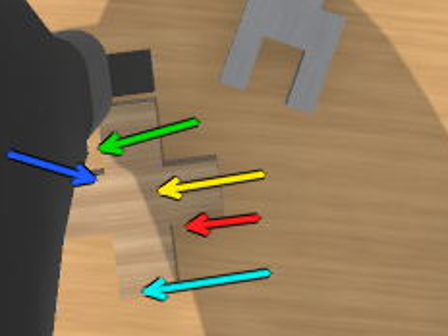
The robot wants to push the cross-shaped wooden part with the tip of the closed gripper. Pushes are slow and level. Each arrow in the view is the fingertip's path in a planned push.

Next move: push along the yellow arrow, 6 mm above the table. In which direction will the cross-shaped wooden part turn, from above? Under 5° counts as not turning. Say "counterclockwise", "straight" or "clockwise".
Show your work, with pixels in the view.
The push goes from (261, 174) to (162, 190).
In the view, it goes mostly left.
The center of mass is at (138, 195).
The push's line passes through the center of mass.
Pushing left, through the center of mass, slides it with almost no turn.
Answer: straight
